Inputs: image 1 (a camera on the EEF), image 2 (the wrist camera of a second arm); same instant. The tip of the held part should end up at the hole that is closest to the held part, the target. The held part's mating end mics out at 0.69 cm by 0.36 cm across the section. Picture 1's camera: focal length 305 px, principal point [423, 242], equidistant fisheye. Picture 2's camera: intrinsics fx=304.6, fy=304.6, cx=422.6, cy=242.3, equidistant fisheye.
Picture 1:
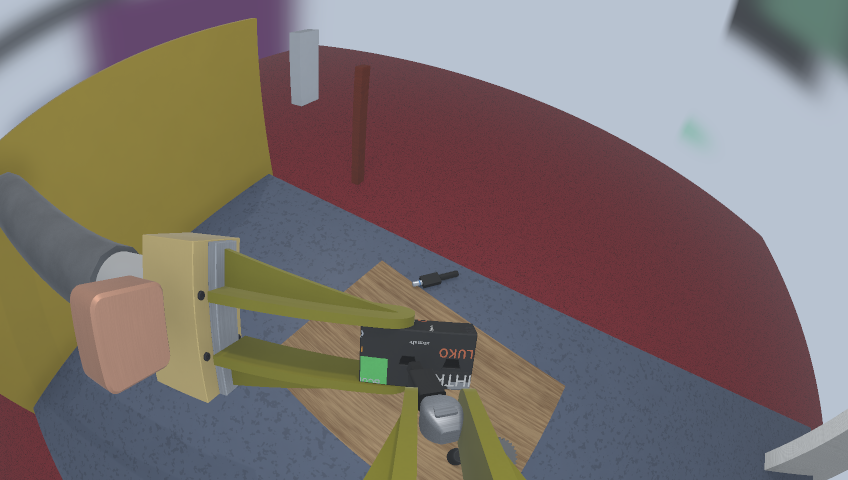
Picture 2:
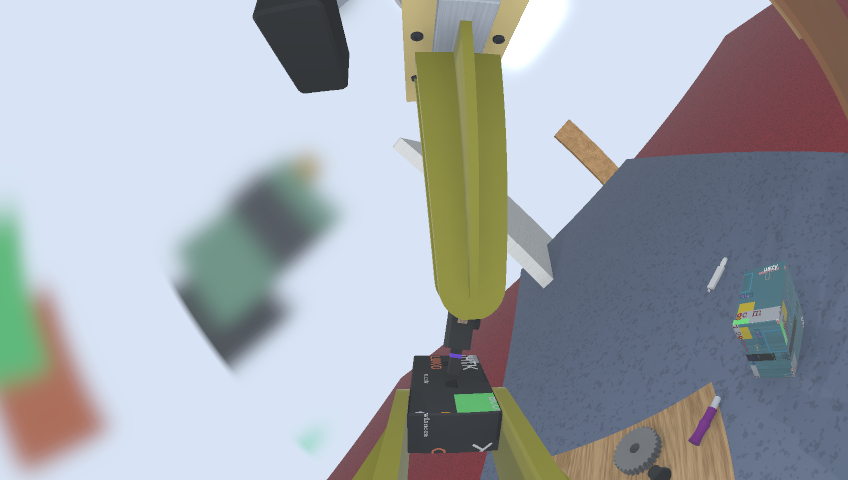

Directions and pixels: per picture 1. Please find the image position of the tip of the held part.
[413, 364]
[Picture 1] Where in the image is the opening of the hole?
[407, 360]
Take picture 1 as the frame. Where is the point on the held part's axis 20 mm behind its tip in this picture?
[427, 392]
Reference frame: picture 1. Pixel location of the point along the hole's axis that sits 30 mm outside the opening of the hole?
[404, 395]
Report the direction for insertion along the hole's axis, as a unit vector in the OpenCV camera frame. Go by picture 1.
[0.00, -0.05, 1.00]
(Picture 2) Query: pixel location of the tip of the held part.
[452, 373]
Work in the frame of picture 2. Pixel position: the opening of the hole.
[451, 383]
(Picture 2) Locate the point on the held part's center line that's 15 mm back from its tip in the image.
[458, 335]
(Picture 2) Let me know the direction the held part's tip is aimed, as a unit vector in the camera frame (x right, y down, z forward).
[-0.15, 0.94, -0.30]
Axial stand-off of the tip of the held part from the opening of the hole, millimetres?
2.6 mm
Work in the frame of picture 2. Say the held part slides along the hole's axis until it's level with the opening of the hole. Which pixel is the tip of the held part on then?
[452, 379]
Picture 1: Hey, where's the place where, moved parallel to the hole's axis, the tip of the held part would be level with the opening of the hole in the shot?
[414, 362]
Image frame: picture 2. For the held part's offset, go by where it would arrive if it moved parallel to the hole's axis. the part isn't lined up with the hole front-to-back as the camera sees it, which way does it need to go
forward, toward the camera
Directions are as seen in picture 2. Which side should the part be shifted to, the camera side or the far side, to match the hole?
The camera side, 2.9 mm.
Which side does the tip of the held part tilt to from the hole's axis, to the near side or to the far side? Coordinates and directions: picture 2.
near side
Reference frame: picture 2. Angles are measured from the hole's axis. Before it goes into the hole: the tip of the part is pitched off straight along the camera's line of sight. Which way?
Toward the lens
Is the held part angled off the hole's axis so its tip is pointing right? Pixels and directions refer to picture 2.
no
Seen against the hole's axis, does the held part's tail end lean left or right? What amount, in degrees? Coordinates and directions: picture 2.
right, 7°
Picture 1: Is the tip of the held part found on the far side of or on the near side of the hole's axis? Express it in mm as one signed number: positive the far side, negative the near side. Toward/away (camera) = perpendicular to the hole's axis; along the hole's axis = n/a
0.3
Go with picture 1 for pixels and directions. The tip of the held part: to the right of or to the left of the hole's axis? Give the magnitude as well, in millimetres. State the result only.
right, 2.8 mm
